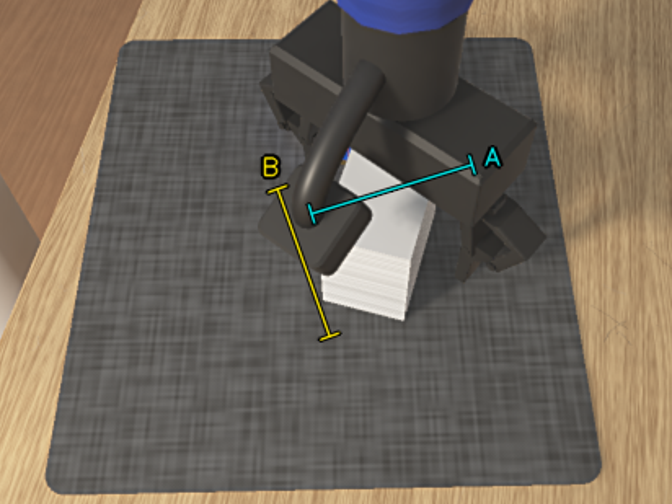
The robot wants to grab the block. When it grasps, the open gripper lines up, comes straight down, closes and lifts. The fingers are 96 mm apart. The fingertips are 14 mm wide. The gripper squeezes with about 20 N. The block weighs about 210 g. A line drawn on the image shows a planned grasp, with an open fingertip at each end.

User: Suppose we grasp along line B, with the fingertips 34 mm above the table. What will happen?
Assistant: A finger catches its edge, and pushes it aside.
